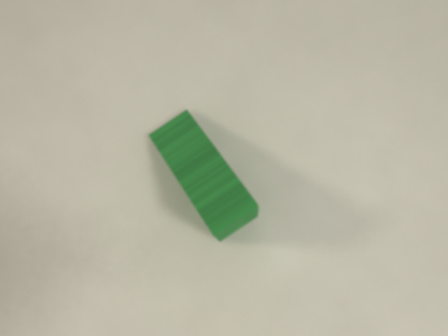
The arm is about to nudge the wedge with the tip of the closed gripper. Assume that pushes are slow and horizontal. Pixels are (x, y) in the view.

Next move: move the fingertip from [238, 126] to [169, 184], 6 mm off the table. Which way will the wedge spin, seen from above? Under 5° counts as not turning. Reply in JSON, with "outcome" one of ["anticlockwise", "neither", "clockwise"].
{"outcome": "anticlockwise"}
